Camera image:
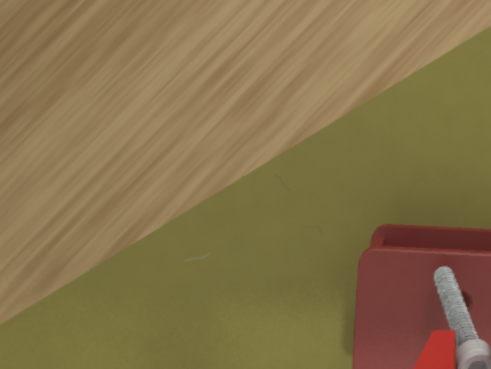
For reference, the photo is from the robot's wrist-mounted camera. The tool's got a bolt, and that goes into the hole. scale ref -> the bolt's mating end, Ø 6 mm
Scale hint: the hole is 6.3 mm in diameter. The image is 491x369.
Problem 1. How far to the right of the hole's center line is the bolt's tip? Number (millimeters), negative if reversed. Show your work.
Tip at (443, 275), hole at (459, 303)
Gap along the axis ≈ 2.8 mm
Pushed straight in, it lands at (443, 271)
Its miss has a component of 18.3 px to the left
Scale that way ≈ 3.33 px/mm
Offset = 18.3 / 3.33 = 5.5 mm
So: -5.5

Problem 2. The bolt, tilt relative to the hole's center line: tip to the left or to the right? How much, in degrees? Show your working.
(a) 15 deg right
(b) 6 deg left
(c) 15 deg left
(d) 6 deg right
Tip at (443, 275)
30 mm back along its center line: (468, 345)
If it were straight, that would be at (437, 319)
The difference has a component of 32.3 px to the right
At about 4.05 px/mm, that's 32.3 / 4.05 = 8.0 mm
Its rear end leans asin(8.0 / 30) = 15° that way, so its tip points to the left
So: c

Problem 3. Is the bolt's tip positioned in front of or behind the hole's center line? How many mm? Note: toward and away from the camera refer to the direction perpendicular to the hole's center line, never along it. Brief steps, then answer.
Tip at (443, 275), hole at (459, 303)
Gap along the axis ≈ 2.8 mm
Pushed straight in, it lands at (443, 271)
Its miss has a component of 30.8 px toward the viewer
Scale that way ≈ 3.34 px/mm
Offset = 30.8 / 3.34 = 9.2 mm
So: 9.2 mm in front

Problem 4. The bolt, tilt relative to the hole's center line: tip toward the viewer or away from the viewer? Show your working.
Tip at (443, 275)
30 mm back along its center line: (468, 345)
If it were straight, that would be at (437, 319)
The difference has a component of 27.0 px away from the viewer
At about 4.06 px/mm, that's 27.0 / 4.06 = 6.7 mm
Its rear end leans asin(6.7 / 30) = 13° that way, so its tip points toward the viewer
So: Toward

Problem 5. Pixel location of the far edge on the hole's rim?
(458, 313)

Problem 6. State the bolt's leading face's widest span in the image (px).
20

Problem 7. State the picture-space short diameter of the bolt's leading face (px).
16

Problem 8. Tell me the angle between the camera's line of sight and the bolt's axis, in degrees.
36

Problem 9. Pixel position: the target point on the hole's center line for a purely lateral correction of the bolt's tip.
(459, 307)
